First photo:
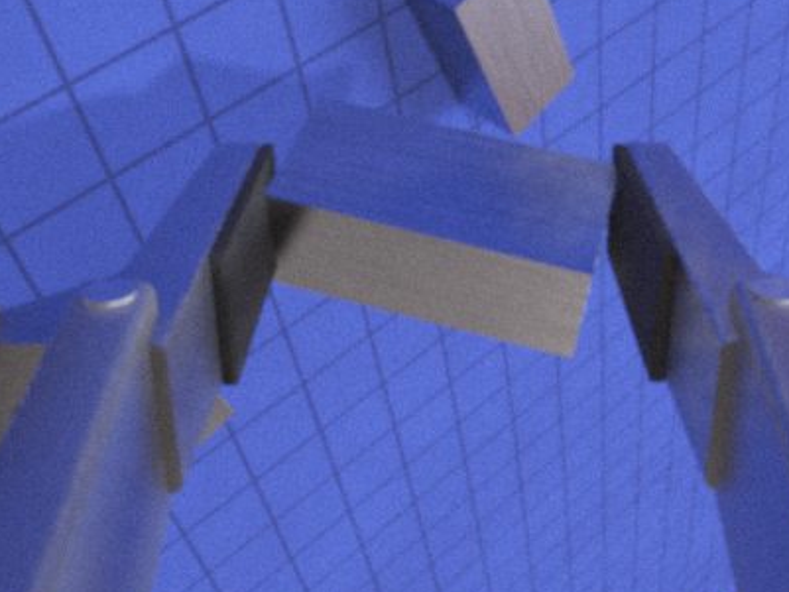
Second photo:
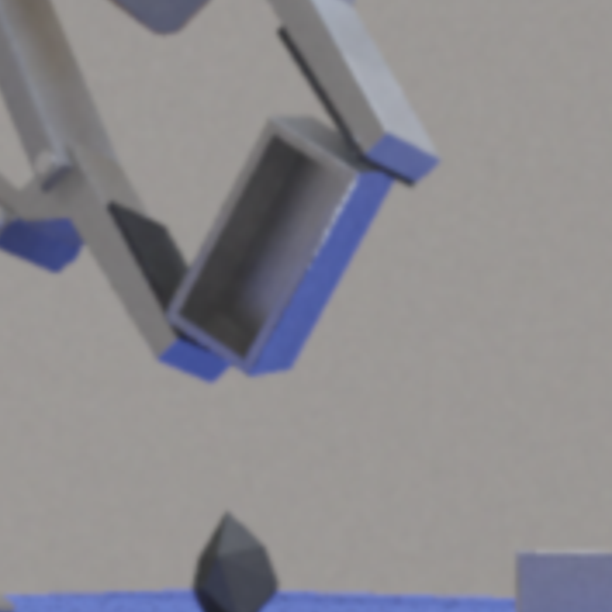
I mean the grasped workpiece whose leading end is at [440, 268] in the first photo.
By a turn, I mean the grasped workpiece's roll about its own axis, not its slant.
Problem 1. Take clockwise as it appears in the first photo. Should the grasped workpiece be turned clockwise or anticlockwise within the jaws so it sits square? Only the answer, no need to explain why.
Anticlockwise

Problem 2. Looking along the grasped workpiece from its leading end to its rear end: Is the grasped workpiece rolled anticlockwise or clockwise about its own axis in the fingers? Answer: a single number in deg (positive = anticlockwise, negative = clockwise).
+16

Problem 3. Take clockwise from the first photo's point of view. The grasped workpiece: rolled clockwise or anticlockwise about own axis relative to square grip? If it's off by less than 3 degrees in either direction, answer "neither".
Clockwise

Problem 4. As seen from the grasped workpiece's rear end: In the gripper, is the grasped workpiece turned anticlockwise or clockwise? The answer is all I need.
Clockwise

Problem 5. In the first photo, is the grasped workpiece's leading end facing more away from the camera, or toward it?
Away
